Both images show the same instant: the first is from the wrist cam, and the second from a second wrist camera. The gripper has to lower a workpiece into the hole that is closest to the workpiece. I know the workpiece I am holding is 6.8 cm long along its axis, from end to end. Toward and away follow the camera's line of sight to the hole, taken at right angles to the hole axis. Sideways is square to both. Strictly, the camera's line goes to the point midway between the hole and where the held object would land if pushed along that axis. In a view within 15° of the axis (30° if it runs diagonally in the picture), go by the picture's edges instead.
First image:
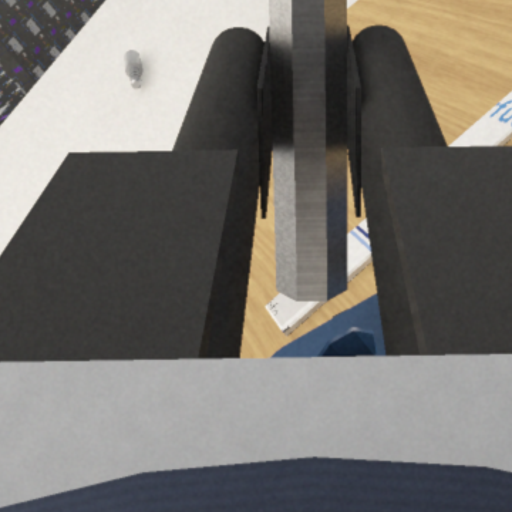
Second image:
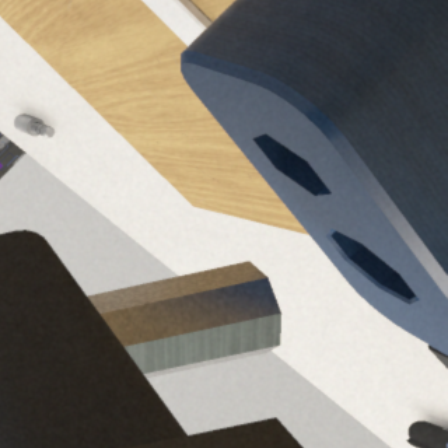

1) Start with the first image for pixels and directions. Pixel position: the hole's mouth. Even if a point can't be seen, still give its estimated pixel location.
(343, 358)
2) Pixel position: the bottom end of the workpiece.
(311, 283)
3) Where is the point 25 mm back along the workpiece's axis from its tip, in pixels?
(310, 171)
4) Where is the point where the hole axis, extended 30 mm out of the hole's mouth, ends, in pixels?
(260, 260)
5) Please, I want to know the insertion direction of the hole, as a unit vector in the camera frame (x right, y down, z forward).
[0.55, 0.76, 0.34]
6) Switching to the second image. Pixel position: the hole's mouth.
(370, 266)
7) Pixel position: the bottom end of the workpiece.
(257, 307)
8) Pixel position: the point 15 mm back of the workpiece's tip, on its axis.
(167, 326)
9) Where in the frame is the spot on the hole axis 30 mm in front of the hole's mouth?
(221, 395)
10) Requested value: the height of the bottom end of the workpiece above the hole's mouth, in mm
15
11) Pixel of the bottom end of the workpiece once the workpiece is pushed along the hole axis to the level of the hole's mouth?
(332, 241)
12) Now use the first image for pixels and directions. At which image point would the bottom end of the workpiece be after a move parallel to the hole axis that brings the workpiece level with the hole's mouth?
(351, 331)
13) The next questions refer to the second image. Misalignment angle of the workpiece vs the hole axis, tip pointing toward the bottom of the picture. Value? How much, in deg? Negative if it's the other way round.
28
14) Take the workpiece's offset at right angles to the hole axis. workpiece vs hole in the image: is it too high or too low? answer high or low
high
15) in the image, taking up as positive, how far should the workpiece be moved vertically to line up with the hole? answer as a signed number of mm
-7 mm
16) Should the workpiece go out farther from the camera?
No
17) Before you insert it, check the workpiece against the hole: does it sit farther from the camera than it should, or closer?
Farther
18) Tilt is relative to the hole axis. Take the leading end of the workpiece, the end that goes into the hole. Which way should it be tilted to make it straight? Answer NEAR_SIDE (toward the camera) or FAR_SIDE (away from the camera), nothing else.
NEAR_SIDE
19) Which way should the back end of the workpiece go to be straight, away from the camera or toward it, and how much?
Away from the camera, 20 degrees.
